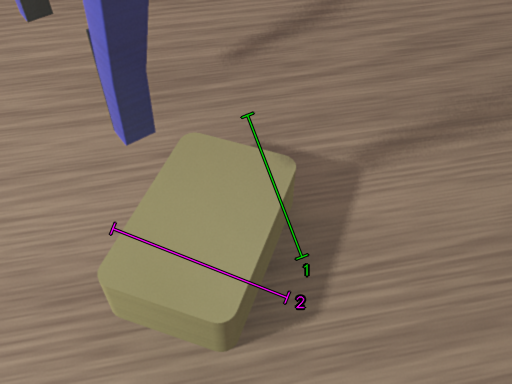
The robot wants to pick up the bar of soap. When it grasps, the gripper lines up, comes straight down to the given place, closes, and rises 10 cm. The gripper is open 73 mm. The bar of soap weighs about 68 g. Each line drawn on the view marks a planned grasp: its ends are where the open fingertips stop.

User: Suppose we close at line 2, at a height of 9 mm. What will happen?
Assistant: It's held firmly, and lifts cleanly.
